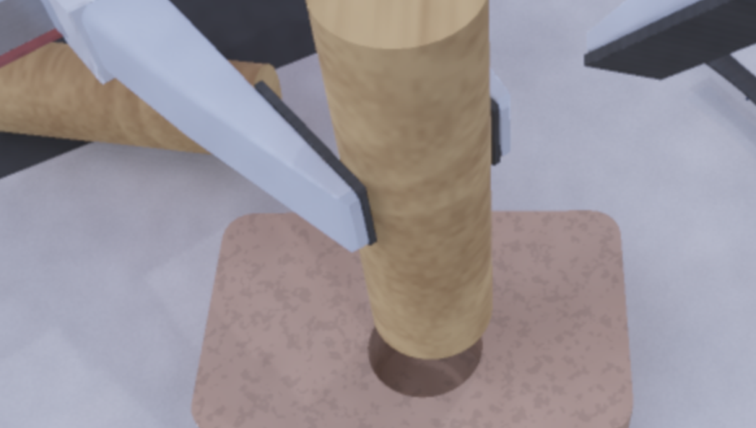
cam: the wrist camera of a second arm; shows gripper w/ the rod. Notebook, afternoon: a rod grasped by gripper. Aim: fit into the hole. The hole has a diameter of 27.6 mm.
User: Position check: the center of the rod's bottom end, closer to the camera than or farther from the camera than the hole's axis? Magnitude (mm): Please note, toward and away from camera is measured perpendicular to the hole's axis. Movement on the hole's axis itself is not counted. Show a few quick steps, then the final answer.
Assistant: Leading end at [432, 306], hole at [425, 346]
Gap along the axis ≈ 14.9 mm
Pushed straight in, it lands at [437, 340]
Its miss has a component of 4.3 px farther from the camera
Scale that way ≈ 3.59 px/mm
Offset = 4.3 / 3.59 = 1.2 mm
Answer: Farther, 1.2 mm
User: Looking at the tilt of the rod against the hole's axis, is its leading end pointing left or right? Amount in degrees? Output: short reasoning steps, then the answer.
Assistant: Leading end at [432, 306]
50 mm back along its center line: [416, 159]
If it were straight, that would be at [411, 159]
The difference has a component of 5.0 px right
At about 5.48 px/mm, that's 5.0 / 5.48 = 0.9 mm
Its top leans asin(0.9 / 50) = 1° that way, so its leading end points left
Answer: Left, 1 degree
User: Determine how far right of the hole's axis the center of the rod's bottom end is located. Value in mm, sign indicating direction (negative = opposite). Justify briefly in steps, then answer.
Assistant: Leading end at [432, 306], hole at [425, 346]
Gap along the axis ≈ 14.9 mm
Pushed straight in, it lands at [437, 340]
Its miss has a component of 12.9 px right
Scale that way ≈ 4.18 px/mm
Offset = 12.9 / 4.18 = 3.1 mm
Answer: 3.1
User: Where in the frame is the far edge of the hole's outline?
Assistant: [418, 298]
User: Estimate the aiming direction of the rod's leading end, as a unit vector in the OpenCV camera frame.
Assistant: [0.00, 0.51, 0.86]
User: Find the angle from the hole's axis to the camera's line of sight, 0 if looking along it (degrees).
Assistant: 31 degrees
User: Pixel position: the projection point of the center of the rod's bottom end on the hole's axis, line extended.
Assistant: [419, 313]
